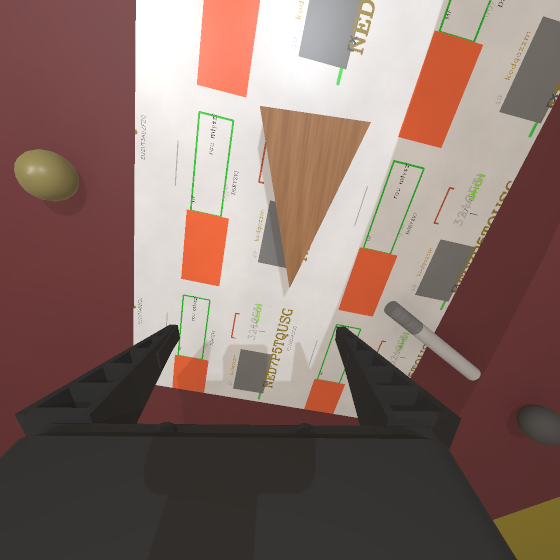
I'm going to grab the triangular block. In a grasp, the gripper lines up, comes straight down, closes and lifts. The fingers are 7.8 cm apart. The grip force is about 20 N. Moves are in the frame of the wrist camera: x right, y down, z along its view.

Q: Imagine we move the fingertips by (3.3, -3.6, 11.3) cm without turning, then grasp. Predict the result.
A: It's held firmly, and lifts cleanly.
